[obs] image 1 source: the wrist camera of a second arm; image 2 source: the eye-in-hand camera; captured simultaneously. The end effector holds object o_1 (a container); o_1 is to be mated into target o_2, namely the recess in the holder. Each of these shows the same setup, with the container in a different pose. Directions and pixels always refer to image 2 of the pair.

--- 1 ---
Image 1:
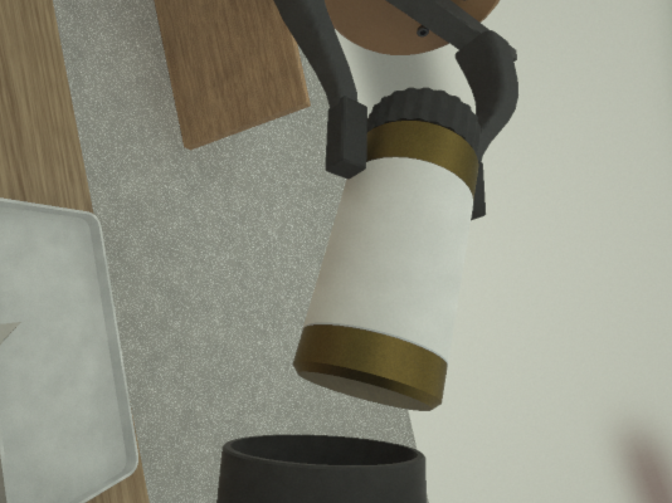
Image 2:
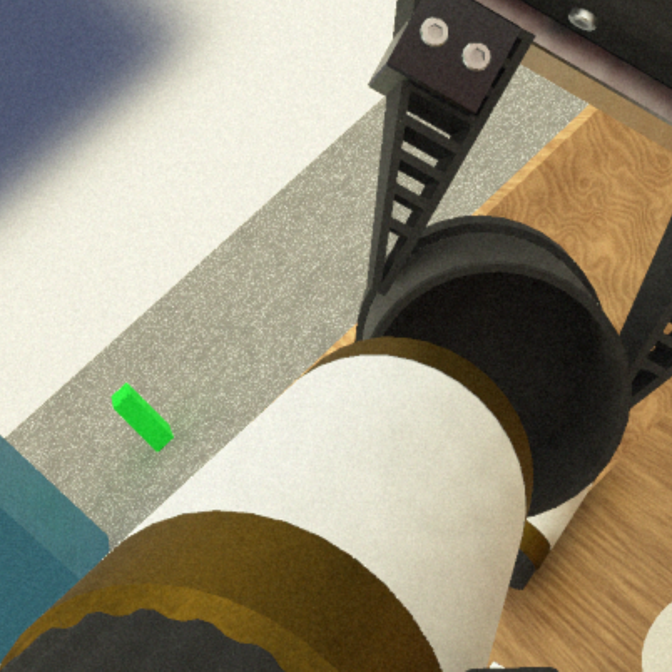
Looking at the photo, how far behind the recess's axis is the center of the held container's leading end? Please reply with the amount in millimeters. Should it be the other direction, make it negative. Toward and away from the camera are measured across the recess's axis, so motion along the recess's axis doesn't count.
+3.8
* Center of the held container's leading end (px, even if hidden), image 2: x=403, y=459

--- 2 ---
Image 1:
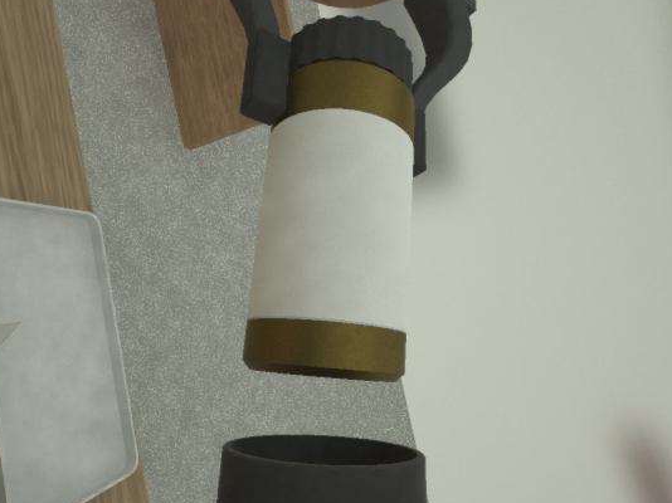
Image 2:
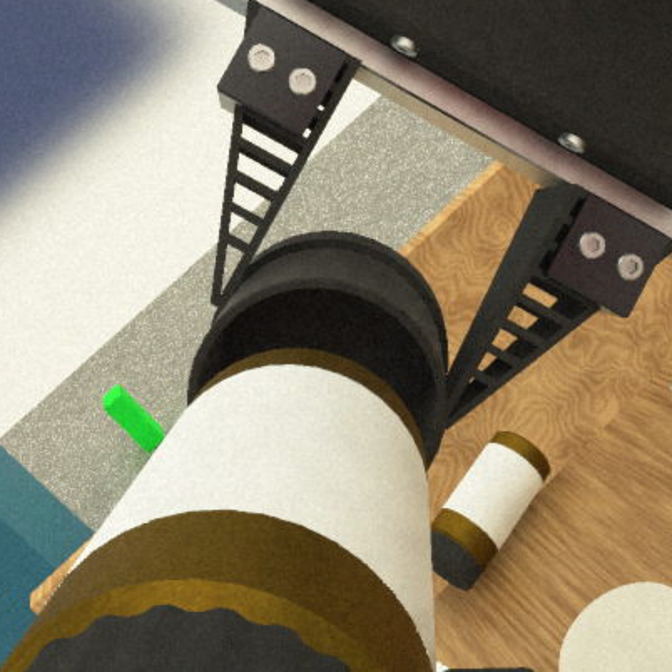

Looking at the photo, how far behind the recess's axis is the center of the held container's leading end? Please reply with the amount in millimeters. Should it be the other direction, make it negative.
+4.6
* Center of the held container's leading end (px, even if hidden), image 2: x=299, y=468
